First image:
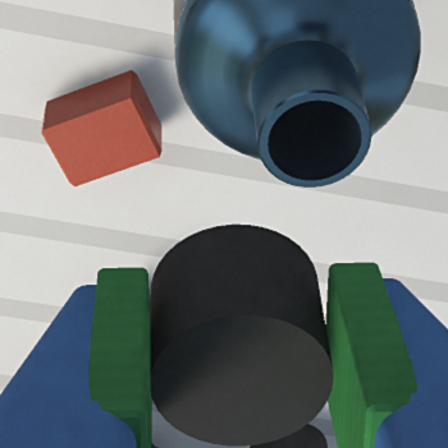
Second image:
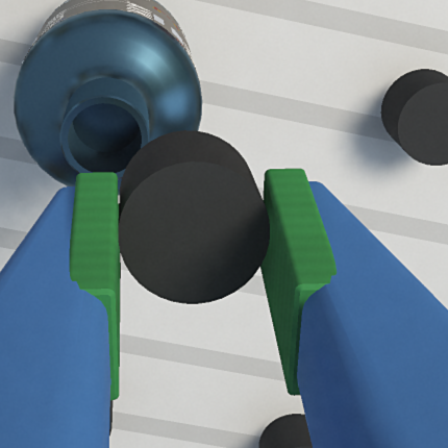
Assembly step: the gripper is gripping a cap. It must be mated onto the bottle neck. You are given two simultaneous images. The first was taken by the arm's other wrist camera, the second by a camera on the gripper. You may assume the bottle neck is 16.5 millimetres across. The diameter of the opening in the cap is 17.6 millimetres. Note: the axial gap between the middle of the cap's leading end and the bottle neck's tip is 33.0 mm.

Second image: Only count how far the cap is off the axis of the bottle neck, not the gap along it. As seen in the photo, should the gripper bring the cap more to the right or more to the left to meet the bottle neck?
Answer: It should bring it more to the left.
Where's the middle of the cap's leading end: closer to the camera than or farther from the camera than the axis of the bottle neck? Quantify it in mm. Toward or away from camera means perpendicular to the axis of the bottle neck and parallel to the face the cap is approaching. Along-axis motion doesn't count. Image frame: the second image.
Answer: 0.1 mm closer
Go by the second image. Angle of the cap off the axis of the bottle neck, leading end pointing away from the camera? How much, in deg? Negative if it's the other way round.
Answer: 1
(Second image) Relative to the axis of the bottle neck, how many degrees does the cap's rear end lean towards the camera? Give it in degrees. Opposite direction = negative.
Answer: 1
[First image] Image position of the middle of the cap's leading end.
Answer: (234, 289)
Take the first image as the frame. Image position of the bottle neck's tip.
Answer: (314, 141)
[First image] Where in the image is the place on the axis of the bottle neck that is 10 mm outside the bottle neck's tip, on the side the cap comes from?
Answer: (322, 180)
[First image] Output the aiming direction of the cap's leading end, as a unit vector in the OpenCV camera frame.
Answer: [-0.03, -0.65, 0.76]
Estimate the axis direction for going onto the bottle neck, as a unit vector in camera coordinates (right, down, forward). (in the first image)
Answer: [-0.03, -0.65, 0.76]
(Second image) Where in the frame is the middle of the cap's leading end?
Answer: (187, 195)
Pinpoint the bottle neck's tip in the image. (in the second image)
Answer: (104, 139)
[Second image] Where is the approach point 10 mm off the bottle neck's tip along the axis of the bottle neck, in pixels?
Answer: (103, 155)
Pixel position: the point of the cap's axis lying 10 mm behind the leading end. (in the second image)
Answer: (191, 218)
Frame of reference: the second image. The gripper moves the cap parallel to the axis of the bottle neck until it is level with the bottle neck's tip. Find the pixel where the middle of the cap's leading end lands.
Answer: (177, 136)
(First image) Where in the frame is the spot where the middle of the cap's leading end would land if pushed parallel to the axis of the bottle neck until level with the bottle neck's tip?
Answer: (222, 144)
